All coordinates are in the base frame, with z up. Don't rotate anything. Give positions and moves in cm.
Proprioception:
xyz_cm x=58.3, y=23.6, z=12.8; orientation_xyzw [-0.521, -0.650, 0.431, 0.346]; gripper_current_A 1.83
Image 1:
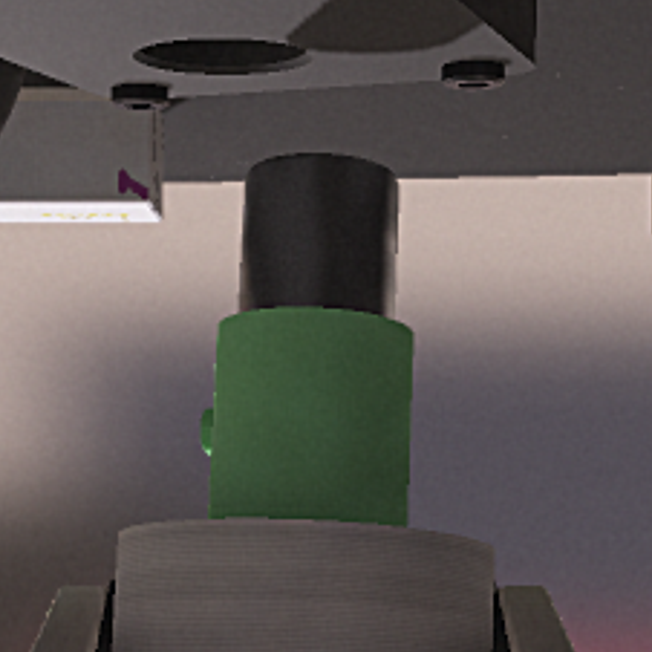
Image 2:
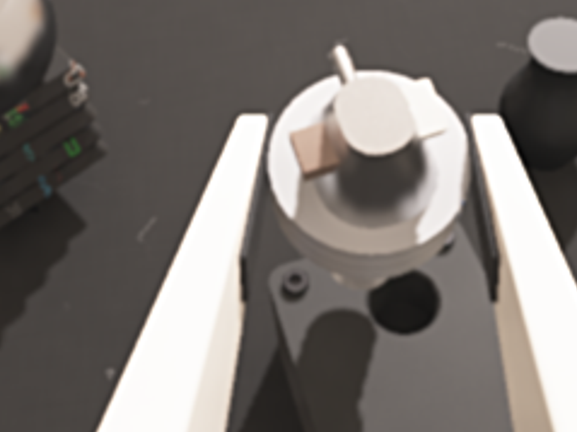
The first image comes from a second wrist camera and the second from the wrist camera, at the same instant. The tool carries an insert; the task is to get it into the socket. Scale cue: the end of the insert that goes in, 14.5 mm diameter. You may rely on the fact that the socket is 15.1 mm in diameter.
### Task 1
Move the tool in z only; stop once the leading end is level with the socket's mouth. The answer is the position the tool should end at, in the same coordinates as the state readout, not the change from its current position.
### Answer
x=58.3, y=23.6, z=11.8
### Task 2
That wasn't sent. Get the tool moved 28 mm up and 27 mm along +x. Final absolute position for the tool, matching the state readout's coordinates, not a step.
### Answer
x=61.0, y=23.6, z=15.6
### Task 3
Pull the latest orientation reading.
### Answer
[-0.521, -0.650, 0.431, 0.346]
